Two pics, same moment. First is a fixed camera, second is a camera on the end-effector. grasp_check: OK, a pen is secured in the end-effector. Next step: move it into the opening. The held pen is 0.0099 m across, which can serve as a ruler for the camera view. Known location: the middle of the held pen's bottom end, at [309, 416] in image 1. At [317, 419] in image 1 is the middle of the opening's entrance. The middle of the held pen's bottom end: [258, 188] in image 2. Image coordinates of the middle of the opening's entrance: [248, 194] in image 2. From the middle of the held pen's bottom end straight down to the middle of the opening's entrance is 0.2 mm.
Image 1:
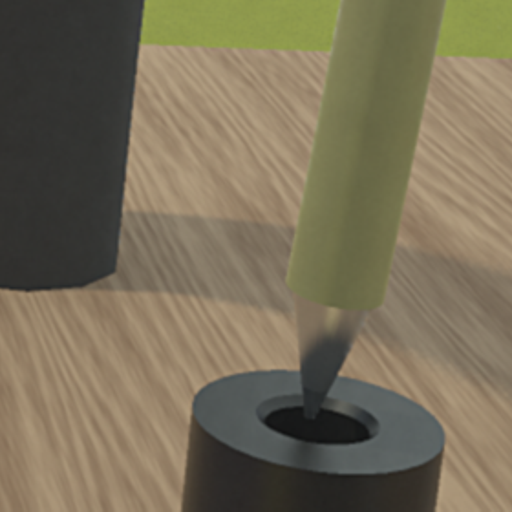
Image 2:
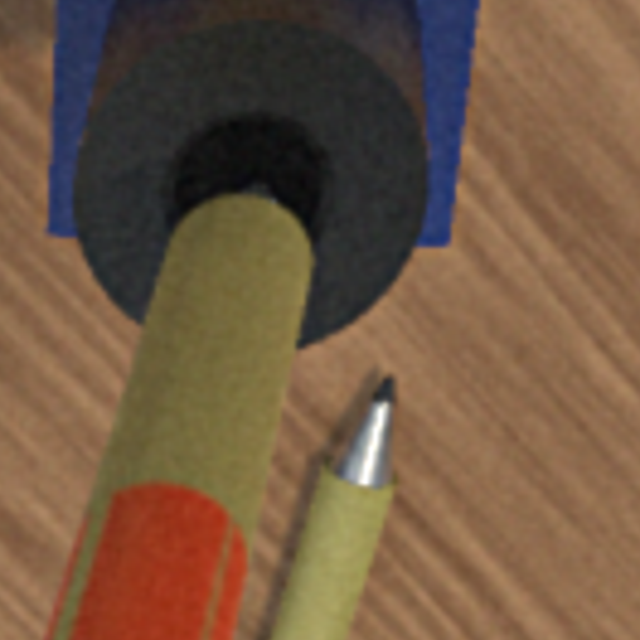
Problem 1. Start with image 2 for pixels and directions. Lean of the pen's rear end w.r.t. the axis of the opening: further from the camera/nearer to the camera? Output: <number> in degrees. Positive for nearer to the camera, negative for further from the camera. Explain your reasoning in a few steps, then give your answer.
Leading end at [258, 188]
50 mm back along its center line: [174, 506]
If it were straight, that would be at [234, 488]
The difference has a component of 21.7 px further from the camera
At about 15.52 px/mm, that's 21.7 / 15.52 = 1.4 mm
Its rear end leans asin(1.4 / 50) = 2° that way, so its leading end points nearer to the camera
=> -2

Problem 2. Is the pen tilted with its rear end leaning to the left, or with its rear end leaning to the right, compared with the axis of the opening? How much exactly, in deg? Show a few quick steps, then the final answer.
Leading end at [258, 188]
50 mm back along its center line: [174, 506]
If it were straight, that would be at [234, 488]
The difference has a component of 59.0 px to the left
At about 17.31 px/mm, that's 59.0 / 17.31 = 3.4 mm
Its rear end leans asin(3.4 / 50) = 4° that way, so its leading end points to the right
=> 4° left

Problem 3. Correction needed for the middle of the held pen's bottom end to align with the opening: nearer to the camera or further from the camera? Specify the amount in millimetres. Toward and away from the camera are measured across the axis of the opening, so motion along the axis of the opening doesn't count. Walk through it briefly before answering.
Image 2: leading end at [258, 188], opening at [248, 194]
Image 1: leading end at [309, 416], opening at [317, 419]
Let g be the gap along the axis, d the offset away from image 2's camera, and s the offset to the right in image 2
s ≈ 0.7 mm
In image 2 it looks -0.4 mm out along the axis: 0.34 g + 0.94 d = -0.4
In image 1 it looks 0.1 mm out along the axis: 0.92 g + 0.35 d + 0.17 s = 0.1
Solving: g = 0.2 mm, d = -0.5 mm
=> 0.5 mm further
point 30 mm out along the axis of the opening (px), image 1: [351, 135]
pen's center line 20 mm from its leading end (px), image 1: [346, 232]
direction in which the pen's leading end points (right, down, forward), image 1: [-0.14, 0.95, 0.26]
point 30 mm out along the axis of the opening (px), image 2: [233, 359]
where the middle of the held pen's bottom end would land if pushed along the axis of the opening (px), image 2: [258, 188]
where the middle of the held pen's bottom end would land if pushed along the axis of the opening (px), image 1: [309, 418]

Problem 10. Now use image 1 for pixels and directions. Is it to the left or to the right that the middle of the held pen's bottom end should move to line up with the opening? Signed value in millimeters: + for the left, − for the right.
-0.9

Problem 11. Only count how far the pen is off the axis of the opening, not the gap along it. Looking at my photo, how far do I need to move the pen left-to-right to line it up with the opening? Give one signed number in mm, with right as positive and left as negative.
+0.9 mm
